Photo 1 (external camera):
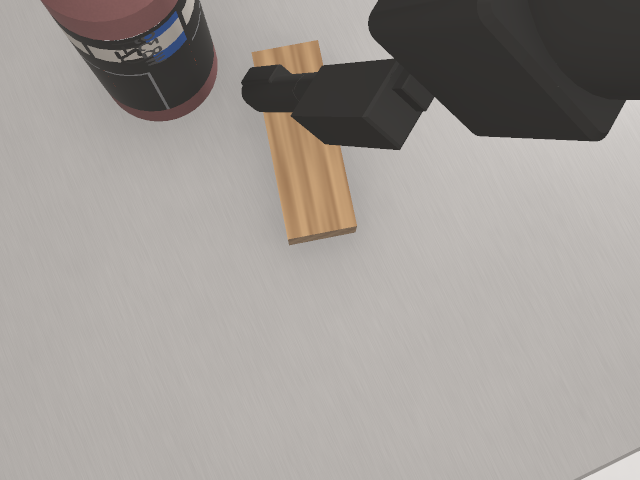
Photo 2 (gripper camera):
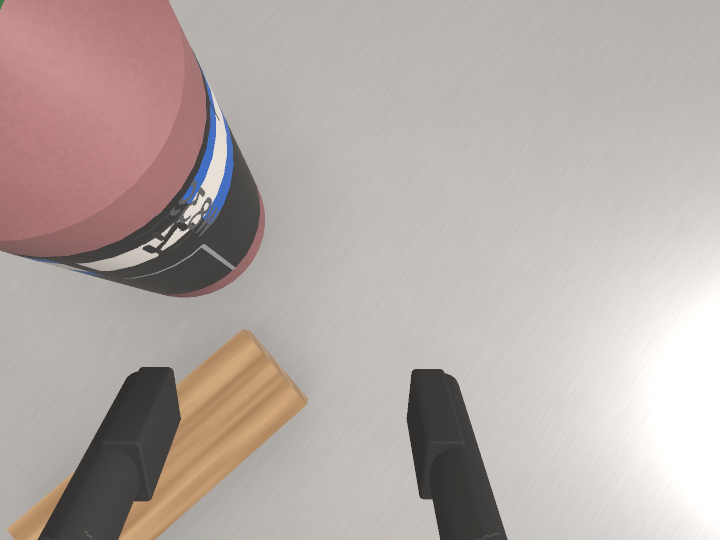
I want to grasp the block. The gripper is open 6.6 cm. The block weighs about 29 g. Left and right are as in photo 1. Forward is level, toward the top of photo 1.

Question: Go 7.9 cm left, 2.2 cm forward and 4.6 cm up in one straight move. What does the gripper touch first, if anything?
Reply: The bottle
